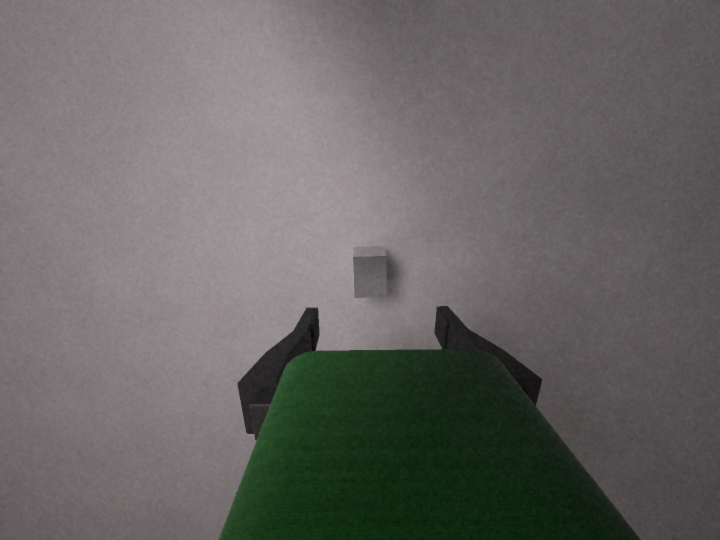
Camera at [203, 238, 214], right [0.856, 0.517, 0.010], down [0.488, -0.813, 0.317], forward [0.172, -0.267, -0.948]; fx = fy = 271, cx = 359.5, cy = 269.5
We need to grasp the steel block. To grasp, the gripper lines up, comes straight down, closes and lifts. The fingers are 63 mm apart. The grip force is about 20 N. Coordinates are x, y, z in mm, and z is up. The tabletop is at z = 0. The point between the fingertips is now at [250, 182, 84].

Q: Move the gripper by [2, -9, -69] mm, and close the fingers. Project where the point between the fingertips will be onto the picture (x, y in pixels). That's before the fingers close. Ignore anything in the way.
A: [366, 287]

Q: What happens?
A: It's held firmly, and lifts cleanly.
